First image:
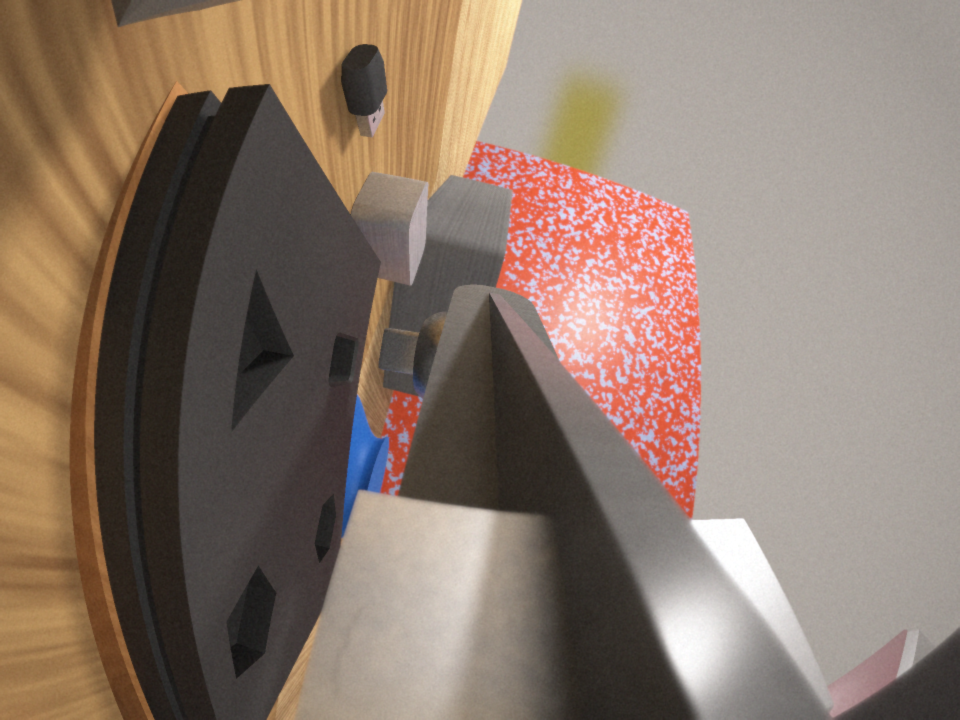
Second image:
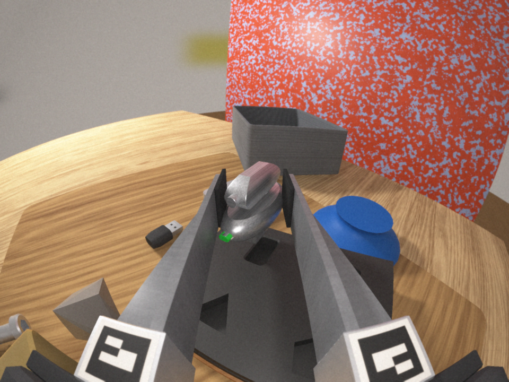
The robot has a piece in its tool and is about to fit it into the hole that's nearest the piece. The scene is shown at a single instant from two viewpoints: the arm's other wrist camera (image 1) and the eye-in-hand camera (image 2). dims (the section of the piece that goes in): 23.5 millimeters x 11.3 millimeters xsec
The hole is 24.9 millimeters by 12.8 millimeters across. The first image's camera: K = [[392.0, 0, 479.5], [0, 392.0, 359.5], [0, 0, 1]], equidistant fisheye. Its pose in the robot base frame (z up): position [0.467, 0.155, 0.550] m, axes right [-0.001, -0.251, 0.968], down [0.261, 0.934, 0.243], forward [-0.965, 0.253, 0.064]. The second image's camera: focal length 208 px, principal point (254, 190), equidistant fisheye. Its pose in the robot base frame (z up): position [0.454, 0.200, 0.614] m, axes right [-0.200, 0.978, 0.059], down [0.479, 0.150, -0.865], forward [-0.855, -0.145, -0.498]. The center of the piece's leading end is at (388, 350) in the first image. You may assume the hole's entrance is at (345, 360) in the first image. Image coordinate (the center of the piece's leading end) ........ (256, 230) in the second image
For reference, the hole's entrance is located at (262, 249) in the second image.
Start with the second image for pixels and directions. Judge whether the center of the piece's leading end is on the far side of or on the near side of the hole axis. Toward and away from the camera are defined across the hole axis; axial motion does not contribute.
Far side

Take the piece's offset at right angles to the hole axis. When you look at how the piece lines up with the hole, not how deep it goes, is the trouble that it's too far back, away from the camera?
Yes

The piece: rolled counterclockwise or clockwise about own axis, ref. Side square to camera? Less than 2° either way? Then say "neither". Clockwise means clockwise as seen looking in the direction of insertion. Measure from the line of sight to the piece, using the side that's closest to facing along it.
Clockwise

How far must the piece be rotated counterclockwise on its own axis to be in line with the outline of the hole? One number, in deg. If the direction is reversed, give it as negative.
0

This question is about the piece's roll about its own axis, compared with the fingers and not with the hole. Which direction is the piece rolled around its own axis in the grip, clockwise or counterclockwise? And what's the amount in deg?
Clockwise, 29°

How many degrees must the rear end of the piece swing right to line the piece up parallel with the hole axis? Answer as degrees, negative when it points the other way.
1
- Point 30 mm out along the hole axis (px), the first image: (445, 377)
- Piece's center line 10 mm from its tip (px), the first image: (421, 355)
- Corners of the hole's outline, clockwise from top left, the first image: (336, 335), (358, 341), (352, 380), (328, 383)
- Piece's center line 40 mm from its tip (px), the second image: (255, 170)
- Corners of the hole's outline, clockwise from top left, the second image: (262, 235), (279, 240), (262, 265), (243, 258)
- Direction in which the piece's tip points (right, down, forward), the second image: [0.03, 0.88, 0.48]
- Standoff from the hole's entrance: 12.0 mm
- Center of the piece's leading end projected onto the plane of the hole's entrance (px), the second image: (256, 245)
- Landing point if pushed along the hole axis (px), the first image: (349, 343)

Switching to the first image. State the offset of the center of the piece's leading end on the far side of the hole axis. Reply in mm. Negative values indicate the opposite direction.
1.7
